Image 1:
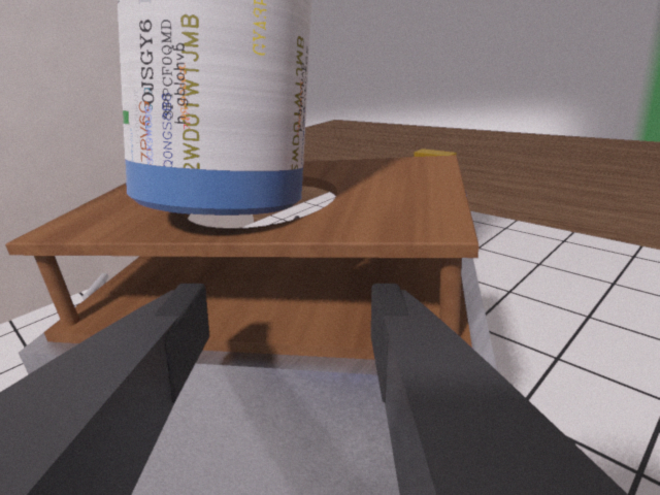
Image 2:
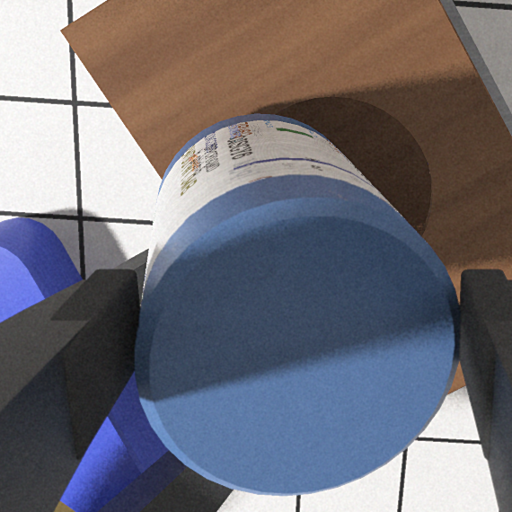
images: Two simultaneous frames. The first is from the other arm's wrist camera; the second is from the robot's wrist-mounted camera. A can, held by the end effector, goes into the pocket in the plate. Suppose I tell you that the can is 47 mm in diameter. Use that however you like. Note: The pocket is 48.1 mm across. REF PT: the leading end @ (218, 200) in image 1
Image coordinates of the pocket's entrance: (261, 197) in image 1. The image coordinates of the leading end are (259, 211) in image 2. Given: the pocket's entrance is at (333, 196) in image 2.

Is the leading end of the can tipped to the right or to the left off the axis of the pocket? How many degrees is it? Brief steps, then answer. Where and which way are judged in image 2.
Leading end at (259, 211)
50 mm back along its center line: (287, 296)
If it were straight, that would be at (217, 299)
The difference has a component of 66.2 px to the right
At about 5.95 px/mm, that's 66.2 / 5.95 = 11.1 mm
Its back end leans asin(11.1 / 50) = 13° that way, so its leading end points to the left
So: Left, 13°
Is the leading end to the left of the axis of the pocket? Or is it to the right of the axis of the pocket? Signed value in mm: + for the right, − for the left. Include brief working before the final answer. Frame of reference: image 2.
Leading end at (259, 211), pocket at (333, 196)
Gap along the axis ≈ 5.2 mm
Pushed straight in, it lands at (262, 205)
Its miss has a component of 64.4 px to the left
Scale that way ≈ 4.14 px/mm
Offset = 64.4 / 4.14 = 15.6 mm
So: -15.6
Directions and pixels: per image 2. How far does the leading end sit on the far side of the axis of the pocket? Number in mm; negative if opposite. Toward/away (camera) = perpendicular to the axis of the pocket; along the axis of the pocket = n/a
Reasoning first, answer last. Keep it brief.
Image 2: leading end at (259, 211), pocket at (333, 196)
Image 1: leading end at (218, 200), pocket at (261, 197)
Let g be the gap along the axis, d the offset away from image 2's camera, and s the offset to the right in image 2
s ≈ -15.6 mm
In image 2 it looks 6.2 mm out along the axis: 0.28 g + 0.95 d + 0.16 s = 6.2
In image 1 it looks 1.2 mm out along the axis: 0.95 g - 0.29 d + 0.1 s = 1.2
Solving: g = 5.2 mm, d = 7.6 mm
So: 7.6
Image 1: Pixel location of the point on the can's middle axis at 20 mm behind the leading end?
(218, 127)
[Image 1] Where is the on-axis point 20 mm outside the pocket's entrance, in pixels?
(251, 134)
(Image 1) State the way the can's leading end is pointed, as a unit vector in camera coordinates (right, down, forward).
[-0.07, 0.97, 0.25]
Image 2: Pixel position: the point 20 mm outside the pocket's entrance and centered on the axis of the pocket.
(329, 221)
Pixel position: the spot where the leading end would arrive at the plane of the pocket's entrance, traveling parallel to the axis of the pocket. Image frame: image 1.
(221, 217)
